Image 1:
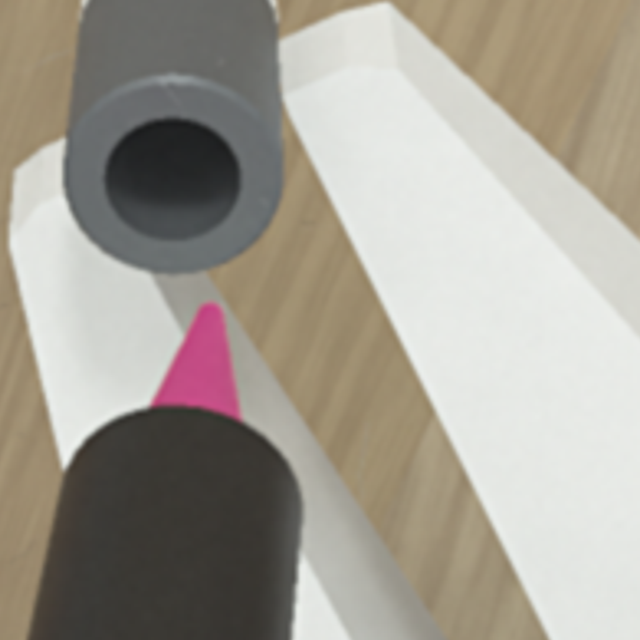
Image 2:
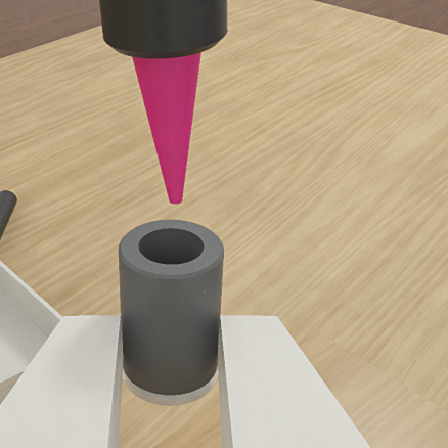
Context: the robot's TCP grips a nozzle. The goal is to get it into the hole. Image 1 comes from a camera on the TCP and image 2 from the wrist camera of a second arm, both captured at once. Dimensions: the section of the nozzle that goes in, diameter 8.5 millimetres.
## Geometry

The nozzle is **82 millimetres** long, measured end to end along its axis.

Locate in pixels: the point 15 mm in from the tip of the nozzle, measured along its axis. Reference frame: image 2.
[168, 89]
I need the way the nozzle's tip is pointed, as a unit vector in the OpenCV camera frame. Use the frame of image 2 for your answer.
[0.06, 0.84, 0.53]
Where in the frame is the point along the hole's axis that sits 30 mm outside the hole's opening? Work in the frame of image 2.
[173, 37]
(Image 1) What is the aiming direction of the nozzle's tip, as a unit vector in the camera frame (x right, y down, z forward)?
[0.11, -0.59, 0.80]
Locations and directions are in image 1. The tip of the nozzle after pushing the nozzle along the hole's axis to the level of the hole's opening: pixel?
[211, 236]
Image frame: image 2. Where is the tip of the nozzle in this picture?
[175, 200]
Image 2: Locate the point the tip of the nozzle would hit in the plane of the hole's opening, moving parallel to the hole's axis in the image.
[174, 266]
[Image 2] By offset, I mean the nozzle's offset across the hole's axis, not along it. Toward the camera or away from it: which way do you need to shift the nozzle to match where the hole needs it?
Away
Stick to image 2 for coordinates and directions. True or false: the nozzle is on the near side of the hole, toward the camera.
True
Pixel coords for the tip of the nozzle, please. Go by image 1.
[210, 313]
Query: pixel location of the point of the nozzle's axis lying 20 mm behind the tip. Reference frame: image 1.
[183, 489]
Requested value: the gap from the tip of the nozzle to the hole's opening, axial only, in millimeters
10.2
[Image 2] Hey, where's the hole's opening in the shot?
[171, 245]
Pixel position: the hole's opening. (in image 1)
[172, 180]
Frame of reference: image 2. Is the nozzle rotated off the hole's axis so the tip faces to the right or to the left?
right
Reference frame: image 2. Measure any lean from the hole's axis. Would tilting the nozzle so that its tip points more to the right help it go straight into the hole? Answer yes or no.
no
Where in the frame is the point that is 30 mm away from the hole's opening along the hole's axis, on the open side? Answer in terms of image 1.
[162, 426]
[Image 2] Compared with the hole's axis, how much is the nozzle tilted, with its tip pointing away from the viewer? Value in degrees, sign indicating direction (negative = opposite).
-2
